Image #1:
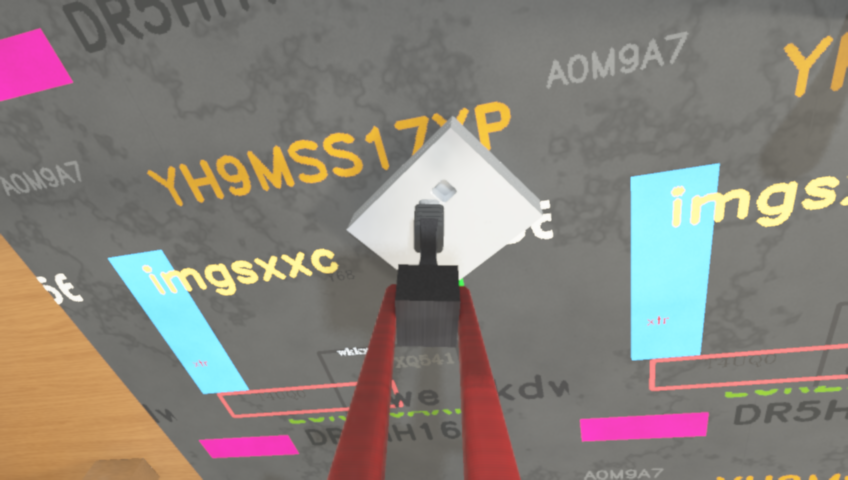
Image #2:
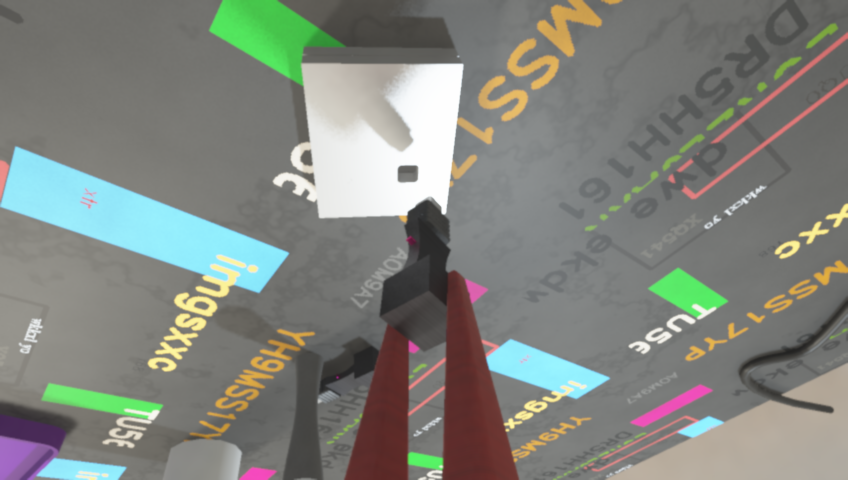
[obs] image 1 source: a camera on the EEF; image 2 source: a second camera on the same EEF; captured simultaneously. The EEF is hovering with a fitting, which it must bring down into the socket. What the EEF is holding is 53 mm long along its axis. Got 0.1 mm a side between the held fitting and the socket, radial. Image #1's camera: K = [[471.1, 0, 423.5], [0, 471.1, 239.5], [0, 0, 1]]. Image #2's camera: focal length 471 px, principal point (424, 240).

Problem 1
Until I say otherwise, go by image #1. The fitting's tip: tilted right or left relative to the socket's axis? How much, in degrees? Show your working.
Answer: Tip at (429, 206)
50 mm back along its center line: (427, 316)
If it were straight, that would be at (411, 298)
The difference has a component of 18.8 px right
At about 3.73 px/mm, that's 18.8 / 3.73 = 5.0 mm
Its back end leans asin(5.0 / 50) = 6° that way, so its tip points left
Answer: Left, 6°
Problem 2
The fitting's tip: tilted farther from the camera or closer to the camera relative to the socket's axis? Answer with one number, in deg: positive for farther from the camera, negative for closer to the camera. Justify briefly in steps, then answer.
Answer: If it were straight, the fitting would be seen about 29° from end-on
It's seen about 37° from end-on
Its back end leans 37 - 29 = 8° farther from the camera, so its tip points closer to the camera
Answer: -8
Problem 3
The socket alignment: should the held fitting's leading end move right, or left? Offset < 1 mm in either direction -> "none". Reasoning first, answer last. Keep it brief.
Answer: Tip at (429, 206), socket at (443, 191)
Gap along the axis ≈ 19.1 mm
Pushed straight in, it lands at (434, 182)
Its miss has a component of 11.2 px left
Scale that way ≈ 2.58 px/mm
Offset = 11.2 / 2.58 = 4.3 mm
Answer: Right
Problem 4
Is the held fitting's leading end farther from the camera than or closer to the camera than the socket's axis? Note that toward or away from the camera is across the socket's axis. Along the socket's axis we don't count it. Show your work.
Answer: Image #1: tip at (429, 206), socket at (443, 191)
Image #2: tip at (428, 205), socket at (408, 174)
Let g be the gap along the axis, d the offset away from image #1's camera, and s the offset to the right in image #1
s ≈ -4.4 mm
In image #1 it looks 6.0 mm out along the axis: 0.46 g + 0.89 d + 0.02 s = 6.0
In image #2 it looks 11.9 mm out along the axis: 0.58 g - 0.74 d + 0.33 s = 11.9
Solving: g = 19.1 mm, d = -3.0 mm
Answer: Closer
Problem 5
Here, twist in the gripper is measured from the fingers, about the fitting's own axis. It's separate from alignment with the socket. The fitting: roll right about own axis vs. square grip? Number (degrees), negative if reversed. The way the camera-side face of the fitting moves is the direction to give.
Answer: 0
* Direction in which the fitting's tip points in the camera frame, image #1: [0.02, -0.65, 0.76]
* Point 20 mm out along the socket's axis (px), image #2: (414, 207)
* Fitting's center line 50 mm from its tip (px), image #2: (426, 314)
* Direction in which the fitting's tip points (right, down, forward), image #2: [0.02, -0.65, 0.76]
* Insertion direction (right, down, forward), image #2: [-0.13, -0.68, 0.72]
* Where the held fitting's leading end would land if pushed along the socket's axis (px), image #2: (421, 173)
